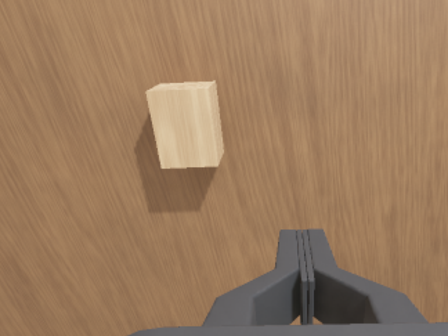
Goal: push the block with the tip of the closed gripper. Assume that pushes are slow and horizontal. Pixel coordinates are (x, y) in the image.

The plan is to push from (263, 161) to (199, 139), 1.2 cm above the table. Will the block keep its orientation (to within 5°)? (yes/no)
no
